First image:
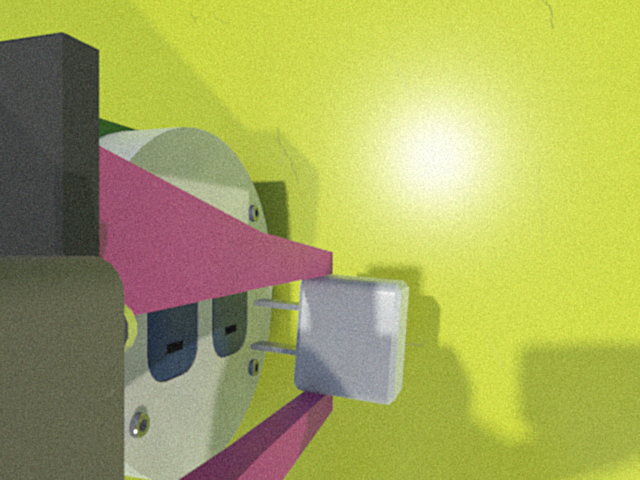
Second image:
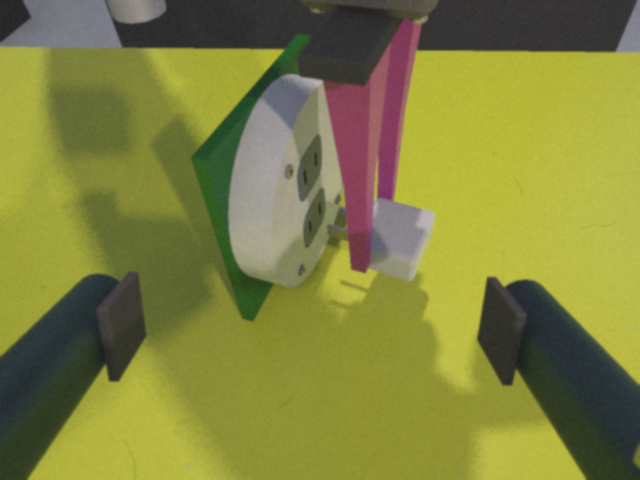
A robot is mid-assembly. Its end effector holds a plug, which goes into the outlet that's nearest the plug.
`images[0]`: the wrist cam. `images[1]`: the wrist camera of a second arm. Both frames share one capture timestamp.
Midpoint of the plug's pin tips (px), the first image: (256, 323)
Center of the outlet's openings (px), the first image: (230, 308)
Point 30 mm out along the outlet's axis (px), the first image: (323, 312)
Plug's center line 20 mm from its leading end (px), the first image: (320, 331)
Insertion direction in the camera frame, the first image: [-0.95, 0.00, 0.30]
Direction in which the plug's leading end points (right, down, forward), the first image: [-0.95, -0.07, 0.30]
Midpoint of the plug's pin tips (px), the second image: (333, 220)
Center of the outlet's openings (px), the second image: (315, 217)
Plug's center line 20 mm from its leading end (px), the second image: (373, 232)
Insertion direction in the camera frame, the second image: [-0.93, -0.23, 0.28]
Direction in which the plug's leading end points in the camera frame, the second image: [-0.91, -0.28, 0.32]
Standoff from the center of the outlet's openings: 10.7 mm
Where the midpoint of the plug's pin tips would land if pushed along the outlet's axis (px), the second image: (311, 215)
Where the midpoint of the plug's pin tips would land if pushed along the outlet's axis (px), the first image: (223, 321)

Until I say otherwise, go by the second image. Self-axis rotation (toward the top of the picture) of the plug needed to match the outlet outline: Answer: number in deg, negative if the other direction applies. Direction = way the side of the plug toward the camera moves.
0

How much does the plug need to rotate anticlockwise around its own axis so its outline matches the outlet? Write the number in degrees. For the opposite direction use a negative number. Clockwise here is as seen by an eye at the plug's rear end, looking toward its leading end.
0

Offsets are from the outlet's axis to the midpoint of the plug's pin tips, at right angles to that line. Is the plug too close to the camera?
Yes.

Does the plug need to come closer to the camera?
No.

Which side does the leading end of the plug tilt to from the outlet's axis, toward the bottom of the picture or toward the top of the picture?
Up

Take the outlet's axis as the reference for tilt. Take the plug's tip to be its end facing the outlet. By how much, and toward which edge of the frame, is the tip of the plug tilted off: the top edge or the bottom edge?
3° toward the top edge

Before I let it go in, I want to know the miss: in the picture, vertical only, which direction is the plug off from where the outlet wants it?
Up

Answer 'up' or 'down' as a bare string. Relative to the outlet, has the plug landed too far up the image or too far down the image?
up

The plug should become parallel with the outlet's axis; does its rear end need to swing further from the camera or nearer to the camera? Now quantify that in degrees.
3 degrees further

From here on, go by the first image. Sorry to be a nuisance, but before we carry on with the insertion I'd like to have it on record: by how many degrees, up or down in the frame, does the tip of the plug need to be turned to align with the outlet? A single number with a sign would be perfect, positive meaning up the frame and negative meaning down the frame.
-4°

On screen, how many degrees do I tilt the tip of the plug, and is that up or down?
4°, down
